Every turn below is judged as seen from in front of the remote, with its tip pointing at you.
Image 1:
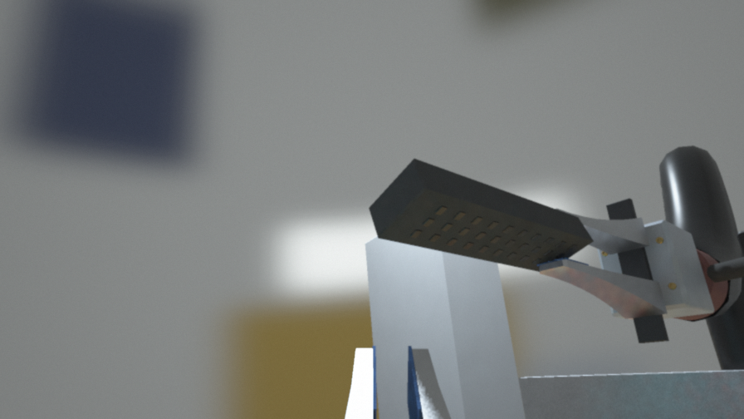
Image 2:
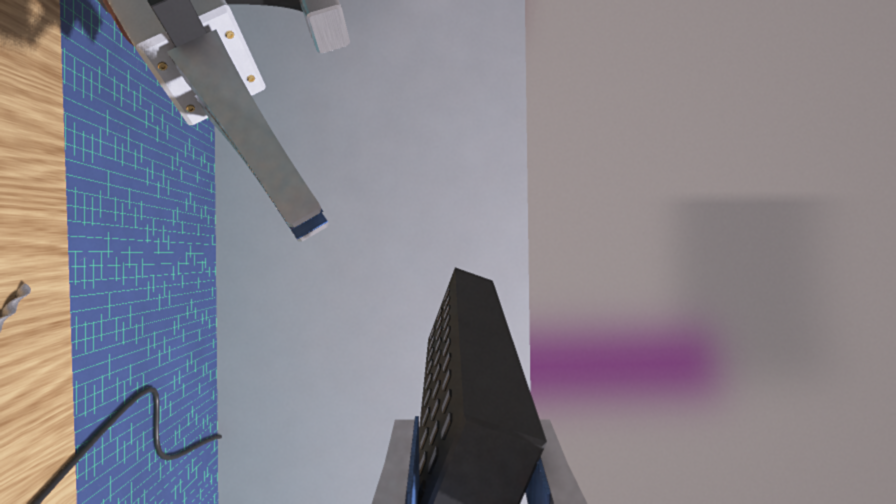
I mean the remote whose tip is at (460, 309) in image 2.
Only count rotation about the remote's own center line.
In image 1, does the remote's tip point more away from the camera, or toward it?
toward
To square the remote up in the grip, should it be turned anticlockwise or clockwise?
clockwise
